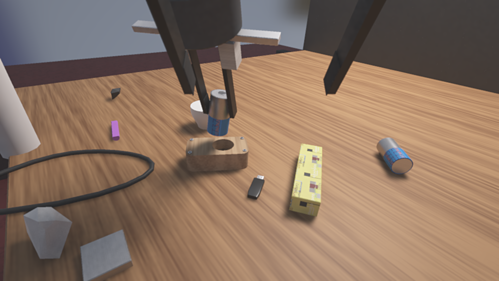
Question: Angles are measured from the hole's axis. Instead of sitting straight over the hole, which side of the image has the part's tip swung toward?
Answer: Left

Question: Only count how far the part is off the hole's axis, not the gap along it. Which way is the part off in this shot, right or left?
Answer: It's off to the left.

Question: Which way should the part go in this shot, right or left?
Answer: It should go right.
